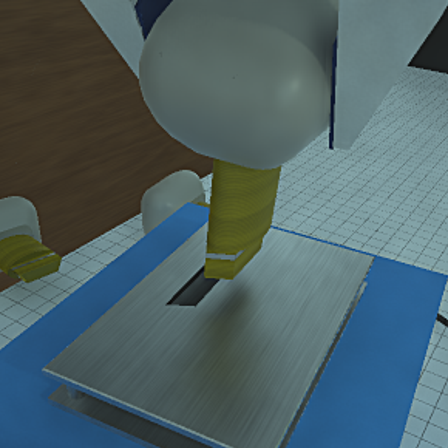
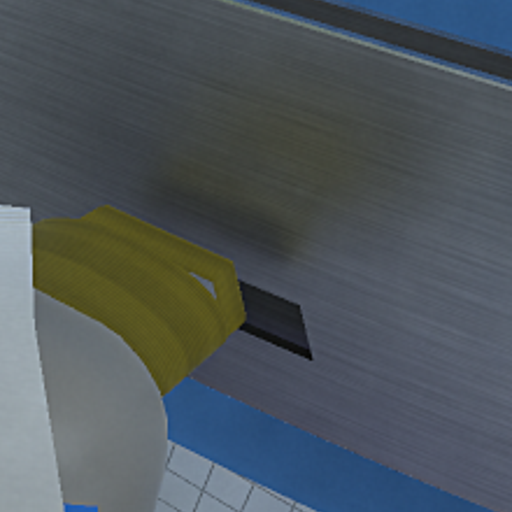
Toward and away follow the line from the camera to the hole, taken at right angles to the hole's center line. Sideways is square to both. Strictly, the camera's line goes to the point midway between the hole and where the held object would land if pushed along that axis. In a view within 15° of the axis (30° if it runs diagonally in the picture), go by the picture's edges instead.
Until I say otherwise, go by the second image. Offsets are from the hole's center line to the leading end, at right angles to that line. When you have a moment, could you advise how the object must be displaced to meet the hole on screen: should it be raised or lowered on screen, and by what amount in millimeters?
Lowered, 10.8 mm

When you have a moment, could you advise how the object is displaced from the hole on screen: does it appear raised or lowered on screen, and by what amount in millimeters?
Raised, 10.8 mm

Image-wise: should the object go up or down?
Down
